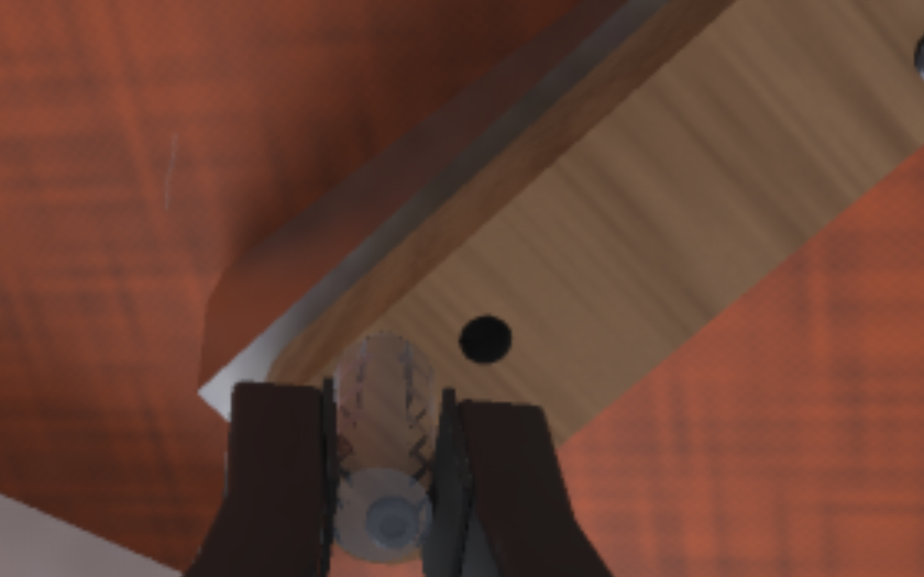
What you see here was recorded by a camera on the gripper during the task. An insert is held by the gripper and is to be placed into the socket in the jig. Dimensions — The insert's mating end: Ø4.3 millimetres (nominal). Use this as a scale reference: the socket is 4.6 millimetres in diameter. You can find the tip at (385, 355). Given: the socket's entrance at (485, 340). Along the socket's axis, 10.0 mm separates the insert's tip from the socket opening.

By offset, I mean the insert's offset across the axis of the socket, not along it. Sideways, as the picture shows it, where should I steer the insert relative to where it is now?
Further right
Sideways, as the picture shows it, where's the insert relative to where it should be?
Too far left
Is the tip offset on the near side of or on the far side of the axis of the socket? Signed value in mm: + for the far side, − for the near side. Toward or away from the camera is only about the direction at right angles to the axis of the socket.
-5
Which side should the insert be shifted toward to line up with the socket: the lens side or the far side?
the far side
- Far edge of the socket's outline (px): (489, 364)
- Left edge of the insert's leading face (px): (359, 359)
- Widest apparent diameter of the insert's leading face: 53 px
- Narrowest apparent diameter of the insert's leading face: 49 px
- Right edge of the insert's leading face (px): (411, 351)
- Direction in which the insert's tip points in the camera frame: [0.05, -0.43, 0.90]
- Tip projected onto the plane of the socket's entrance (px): (380, 309)
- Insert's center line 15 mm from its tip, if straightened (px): (394, 435)
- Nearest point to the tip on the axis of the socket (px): (497, 387)
